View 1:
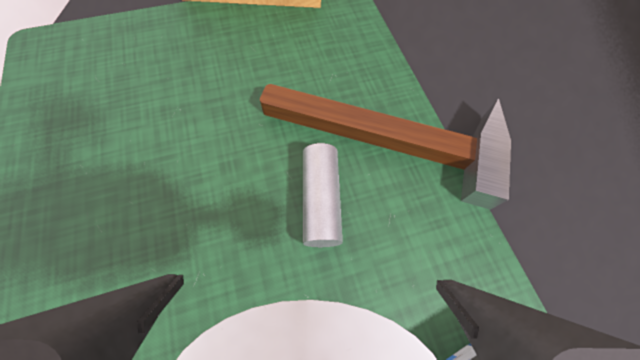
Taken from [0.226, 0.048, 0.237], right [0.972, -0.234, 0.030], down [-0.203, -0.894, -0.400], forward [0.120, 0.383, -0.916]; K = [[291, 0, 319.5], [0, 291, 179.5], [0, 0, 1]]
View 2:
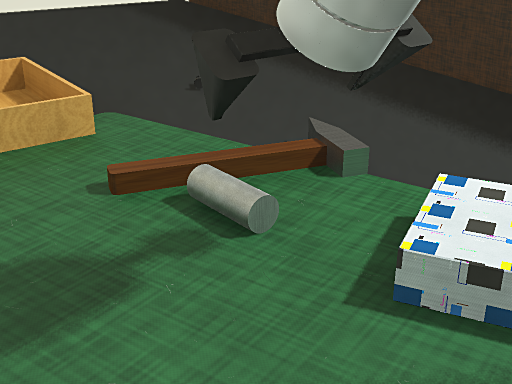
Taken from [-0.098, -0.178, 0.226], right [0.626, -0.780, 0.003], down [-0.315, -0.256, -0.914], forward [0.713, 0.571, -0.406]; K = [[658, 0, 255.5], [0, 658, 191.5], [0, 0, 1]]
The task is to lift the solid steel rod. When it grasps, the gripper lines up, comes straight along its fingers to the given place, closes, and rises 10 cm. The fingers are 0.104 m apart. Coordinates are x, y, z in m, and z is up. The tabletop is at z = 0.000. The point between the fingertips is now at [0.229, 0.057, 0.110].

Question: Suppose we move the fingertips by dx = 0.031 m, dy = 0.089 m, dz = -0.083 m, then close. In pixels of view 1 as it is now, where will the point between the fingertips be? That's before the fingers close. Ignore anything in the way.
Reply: [323, 166]

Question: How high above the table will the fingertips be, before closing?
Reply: 0.027 m

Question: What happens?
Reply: It slips out of the fingers as they lift.

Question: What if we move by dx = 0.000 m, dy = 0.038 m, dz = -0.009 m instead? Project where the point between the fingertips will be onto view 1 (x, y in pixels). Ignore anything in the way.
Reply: [293, 203]

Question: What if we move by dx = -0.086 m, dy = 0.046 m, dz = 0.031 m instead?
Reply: [35, 197]

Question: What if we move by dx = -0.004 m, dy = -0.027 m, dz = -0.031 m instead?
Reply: [316, 348]

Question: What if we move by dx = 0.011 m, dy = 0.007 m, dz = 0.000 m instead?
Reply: [333, 257]

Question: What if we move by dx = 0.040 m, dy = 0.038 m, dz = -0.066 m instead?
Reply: [355, 218]

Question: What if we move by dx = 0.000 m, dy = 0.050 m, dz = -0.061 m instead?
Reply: [294, 211]

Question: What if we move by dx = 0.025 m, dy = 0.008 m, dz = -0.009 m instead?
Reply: [358, 251]
